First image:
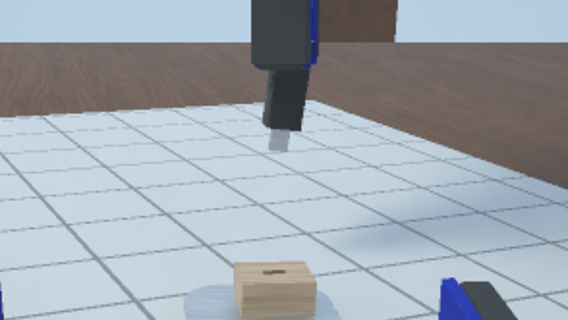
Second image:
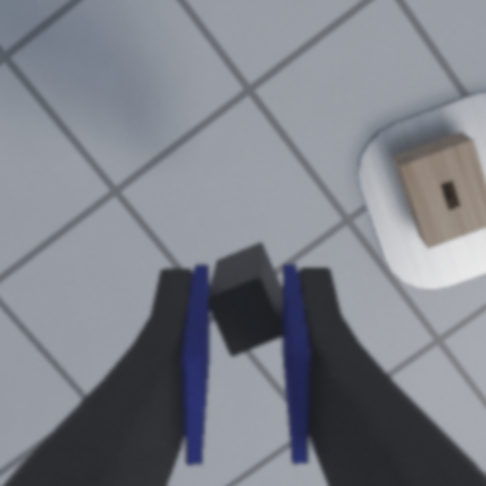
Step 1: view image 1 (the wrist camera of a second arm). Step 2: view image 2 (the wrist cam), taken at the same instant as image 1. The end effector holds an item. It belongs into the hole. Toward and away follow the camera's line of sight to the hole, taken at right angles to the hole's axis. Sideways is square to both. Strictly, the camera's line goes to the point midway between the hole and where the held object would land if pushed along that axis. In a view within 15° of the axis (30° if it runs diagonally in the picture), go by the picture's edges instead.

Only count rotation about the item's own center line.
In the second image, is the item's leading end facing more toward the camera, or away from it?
away
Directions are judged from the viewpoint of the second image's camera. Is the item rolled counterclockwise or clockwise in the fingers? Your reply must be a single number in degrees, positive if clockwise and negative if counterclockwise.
-23
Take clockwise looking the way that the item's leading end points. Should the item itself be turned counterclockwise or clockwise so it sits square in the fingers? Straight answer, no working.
clockwise
